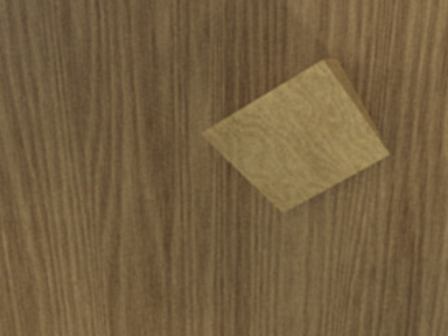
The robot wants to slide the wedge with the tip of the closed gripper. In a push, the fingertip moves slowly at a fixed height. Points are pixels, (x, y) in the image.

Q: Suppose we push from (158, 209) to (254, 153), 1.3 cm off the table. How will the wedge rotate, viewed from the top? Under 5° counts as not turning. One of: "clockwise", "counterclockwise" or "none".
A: none
